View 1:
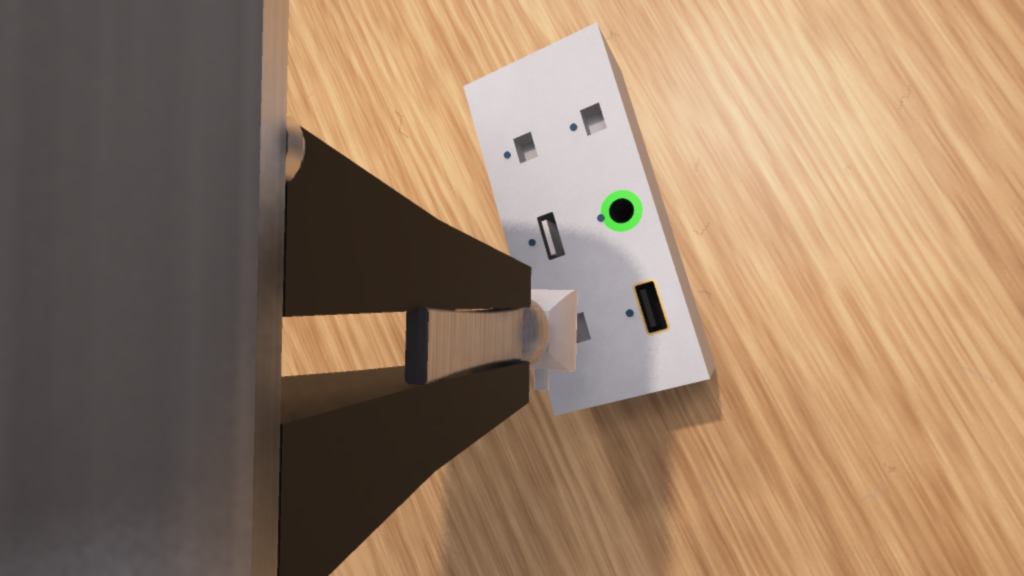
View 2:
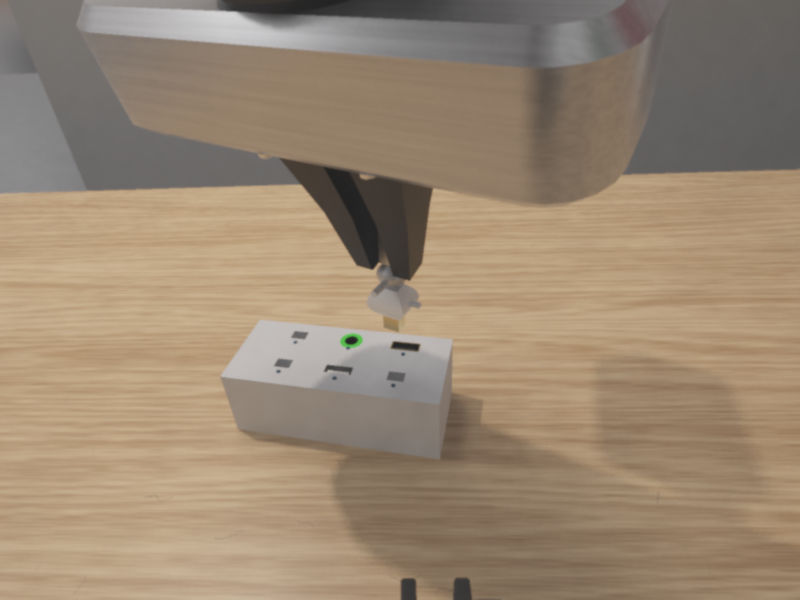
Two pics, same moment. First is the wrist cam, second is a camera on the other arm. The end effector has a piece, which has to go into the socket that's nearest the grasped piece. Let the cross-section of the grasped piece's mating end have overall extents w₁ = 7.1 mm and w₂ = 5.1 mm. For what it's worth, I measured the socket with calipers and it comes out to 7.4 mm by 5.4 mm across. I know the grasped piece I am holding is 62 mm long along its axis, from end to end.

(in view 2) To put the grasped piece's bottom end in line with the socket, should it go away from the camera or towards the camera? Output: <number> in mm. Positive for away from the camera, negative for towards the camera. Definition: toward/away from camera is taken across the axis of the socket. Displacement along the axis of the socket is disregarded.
-3.4

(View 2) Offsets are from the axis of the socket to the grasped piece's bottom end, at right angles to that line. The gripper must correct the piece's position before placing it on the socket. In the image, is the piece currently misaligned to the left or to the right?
To the right

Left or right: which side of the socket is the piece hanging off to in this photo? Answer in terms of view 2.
right

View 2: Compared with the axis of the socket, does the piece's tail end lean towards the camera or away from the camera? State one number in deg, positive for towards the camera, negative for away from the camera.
0

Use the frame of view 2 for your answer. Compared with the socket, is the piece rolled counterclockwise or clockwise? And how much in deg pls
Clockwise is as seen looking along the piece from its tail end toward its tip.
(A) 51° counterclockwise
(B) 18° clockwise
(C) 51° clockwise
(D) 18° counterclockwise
B

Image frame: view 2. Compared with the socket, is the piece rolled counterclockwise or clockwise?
clockwise
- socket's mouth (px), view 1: [577, 328]
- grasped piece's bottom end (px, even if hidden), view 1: [563, 327]
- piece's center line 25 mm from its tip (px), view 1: [523, 332]
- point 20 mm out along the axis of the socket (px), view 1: [554, 331]
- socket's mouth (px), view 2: [396, 376]
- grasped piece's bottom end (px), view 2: [394, 326]
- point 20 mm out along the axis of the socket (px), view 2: [393, 340]
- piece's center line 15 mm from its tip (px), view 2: [392, 296]
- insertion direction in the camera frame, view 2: [0.05, 0.82, 0.57]
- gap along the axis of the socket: 24.1 mm
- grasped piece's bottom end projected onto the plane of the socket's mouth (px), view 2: [397, 370]
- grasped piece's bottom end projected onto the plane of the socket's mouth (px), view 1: [589, 324]

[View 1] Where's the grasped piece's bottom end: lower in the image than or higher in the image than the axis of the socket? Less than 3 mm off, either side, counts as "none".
none

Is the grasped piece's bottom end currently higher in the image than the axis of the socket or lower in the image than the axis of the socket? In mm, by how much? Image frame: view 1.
1.1 mm higher
